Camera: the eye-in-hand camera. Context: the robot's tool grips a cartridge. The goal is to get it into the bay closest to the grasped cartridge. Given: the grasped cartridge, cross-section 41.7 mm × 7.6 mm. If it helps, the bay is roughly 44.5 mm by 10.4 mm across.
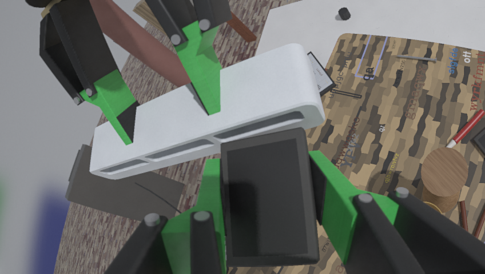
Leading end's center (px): (261, 136)
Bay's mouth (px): (257, 127)
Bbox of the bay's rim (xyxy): [211, 110, 305, 142]
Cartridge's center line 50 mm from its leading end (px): (270, 243)
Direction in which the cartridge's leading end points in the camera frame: [-0.06, -0.94, 0.33]
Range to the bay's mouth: 12.7 cm
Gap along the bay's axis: 3 mm
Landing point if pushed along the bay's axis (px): (261, 130)
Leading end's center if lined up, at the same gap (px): (258, 134)
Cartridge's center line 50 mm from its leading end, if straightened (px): (273, 243)

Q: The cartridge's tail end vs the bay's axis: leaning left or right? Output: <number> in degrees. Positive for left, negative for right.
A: 1

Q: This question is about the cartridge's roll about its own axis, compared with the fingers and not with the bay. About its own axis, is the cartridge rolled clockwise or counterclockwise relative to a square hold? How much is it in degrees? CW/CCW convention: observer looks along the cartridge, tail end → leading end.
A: Counterclockwise, 25°

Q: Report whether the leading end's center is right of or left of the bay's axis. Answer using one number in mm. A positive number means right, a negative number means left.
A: 2

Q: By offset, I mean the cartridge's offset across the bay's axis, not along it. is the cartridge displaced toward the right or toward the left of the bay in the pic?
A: toward the right

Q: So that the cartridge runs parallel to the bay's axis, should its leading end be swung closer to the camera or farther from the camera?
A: Farther

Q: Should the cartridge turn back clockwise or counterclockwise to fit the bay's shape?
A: counterclockwise
